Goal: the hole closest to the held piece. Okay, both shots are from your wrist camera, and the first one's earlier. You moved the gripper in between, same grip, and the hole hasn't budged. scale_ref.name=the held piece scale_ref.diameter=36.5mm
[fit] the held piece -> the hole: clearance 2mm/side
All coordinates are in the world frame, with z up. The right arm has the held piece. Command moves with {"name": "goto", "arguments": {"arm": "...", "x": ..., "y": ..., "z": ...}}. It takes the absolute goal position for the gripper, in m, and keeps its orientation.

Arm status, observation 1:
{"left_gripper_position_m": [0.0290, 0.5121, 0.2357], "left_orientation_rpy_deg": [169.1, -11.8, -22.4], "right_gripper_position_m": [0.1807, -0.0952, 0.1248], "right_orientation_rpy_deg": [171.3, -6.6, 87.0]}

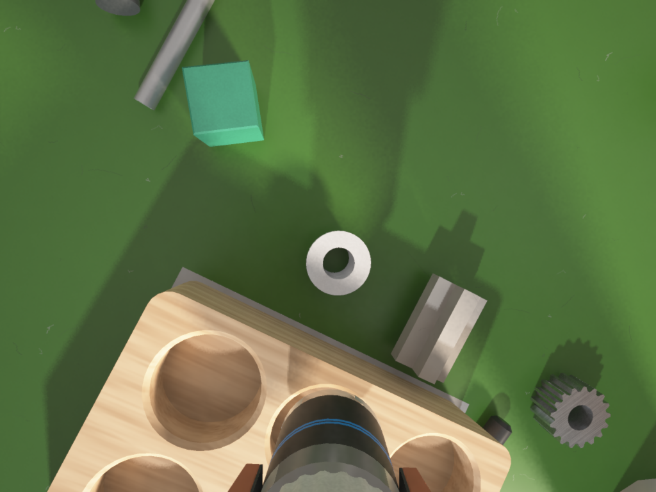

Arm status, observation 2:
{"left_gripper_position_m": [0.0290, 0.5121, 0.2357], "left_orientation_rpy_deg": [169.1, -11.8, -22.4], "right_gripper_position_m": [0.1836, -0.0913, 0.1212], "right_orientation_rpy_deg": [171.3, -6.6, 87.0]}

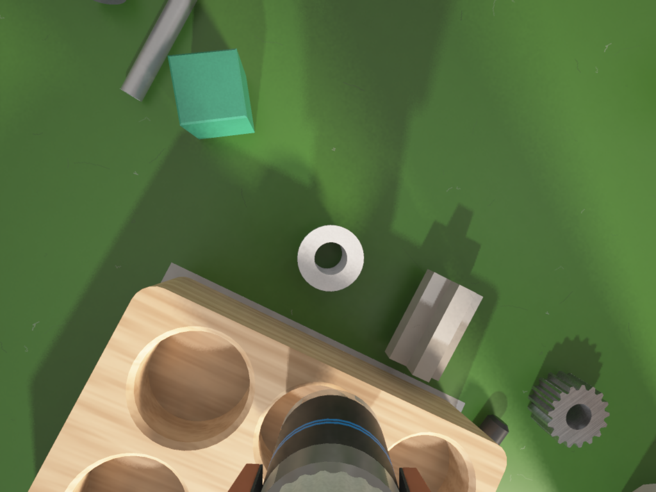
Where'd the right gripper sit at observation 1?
[0.1807, -0.0952, 0.1248]

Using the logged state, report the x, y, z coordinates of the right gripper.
[0.1836, -0.0913, 0.1212]

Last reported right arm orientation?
[171.3, -6.6, 87.0]
